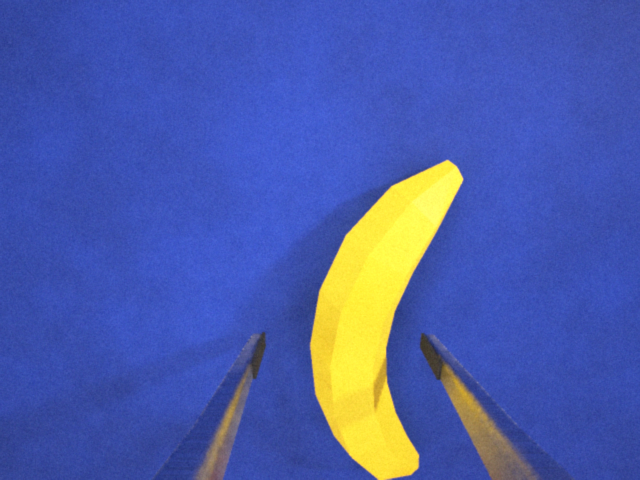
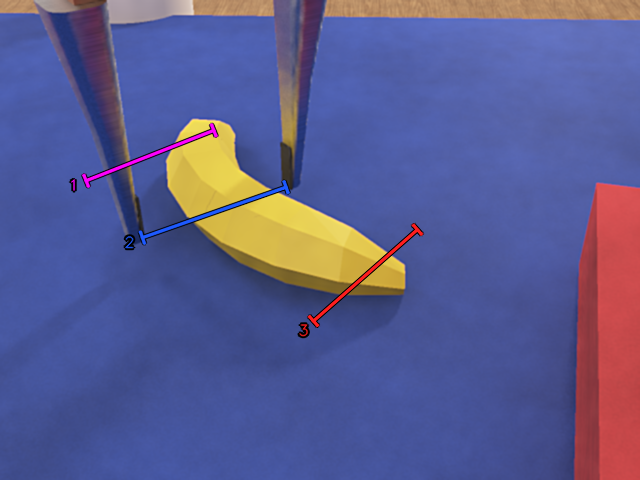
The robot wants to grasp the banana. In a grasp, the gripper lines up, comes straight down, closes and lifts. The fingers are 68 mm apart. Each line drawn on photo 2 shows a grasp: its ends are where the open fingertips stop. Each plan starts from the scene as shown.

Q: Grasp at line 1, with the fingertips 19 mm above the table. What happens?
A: A finger hits the banana on the way in.

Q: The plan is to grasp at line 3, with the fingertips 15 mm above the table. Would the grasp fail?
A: Yes.
